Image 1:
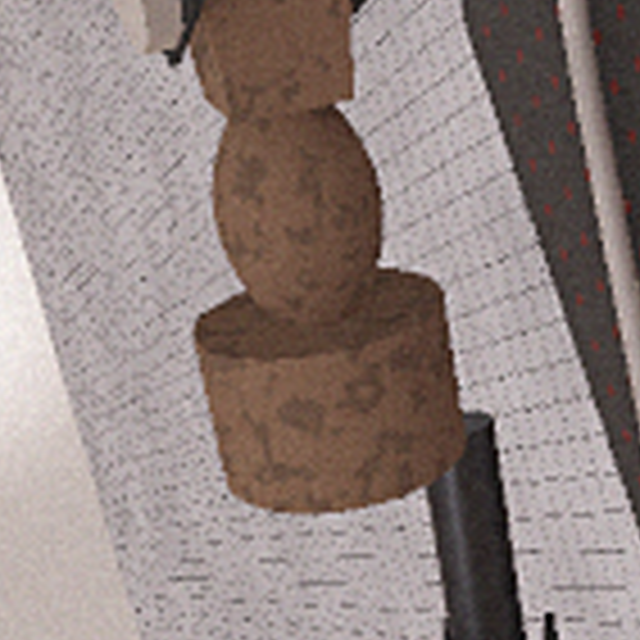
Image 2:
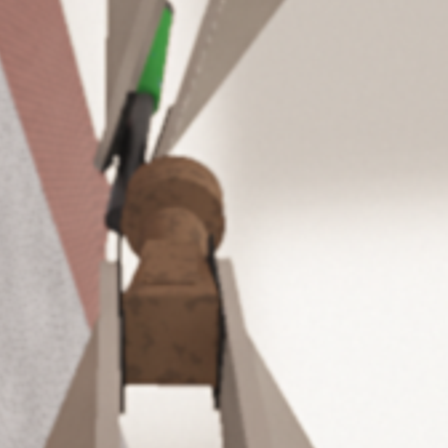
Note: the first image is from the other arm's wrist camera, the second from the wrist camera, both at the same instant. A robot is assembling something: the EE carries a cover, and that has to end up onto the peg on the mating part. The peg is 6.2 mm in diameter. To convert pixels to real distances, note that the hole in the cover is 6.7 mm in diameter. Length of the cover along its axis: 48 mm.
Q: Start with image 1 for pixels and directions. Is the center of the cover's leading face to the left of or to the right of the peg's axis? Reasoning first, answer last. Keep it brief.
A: Leading end at (347, 459), peg at (454, 423)
Gap along the axis ≈ 1.0 mm
Pushed straight on, it lands at (349, 472)
Its miss has a component of 111.5 px to the left
Scale that way ≈ 13.23 px/mm
Offset = 111.5 / 13.23 = 8.4 mm
Answer: left
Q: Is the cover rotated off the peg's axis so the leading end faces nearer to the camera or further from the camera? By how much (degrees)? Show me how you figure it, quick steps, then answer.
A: If it were straight, the cover would be seen about 72° from end-on
It's seen about 66° from end-on
Its tail end leans 72 - 66 = 6° nearer to the camera, so its leading end points further from the camera
Answer: 6° further
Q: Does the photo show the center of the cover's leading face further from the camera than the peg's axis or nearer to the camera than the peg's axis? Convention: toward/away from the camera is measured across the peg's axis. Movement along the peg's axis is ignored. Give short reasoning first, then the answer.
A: Image 1: leading end at (347, 459), peg at (454, 423)
Image 2: leading end at (174, 199), peg at (120, 221)
Let g be the gap along the axis, d the offset away from image 1's camera, and s the offset to the right in image 1
s ≈ -8.4 mm
In image 1 it looks -1.4 mm out along the axis: 0.96 g + 0.3 d + 0.01 s = -1.4
In image 2 it looks -5.6 mm out along the axis: 0.51 g + 0.86 d - 0.06 s = -5.6
Solving: g = 1.0 mm, d = -7.7 mm
Answer: nearer
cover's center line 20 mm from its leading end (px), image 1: (296, 194)
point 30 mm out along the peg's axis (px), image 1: (392, 29)
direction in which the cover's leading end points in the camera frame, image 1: [0.12, 0.89, 0.44]
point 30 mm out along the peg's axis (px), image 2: (101, 318)
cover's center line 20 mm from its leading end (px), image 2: (173, 248)
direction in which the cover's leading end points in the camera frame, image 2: [0.02, -0.36, 0.93]
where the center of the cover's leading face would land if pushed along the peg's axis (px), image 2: (175, 196)
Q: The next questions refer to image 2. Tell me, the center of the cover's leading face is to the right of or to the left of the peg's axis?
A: right
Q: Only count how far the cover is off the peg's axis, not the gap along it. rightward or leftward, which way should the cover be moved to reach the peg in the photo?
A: leftward
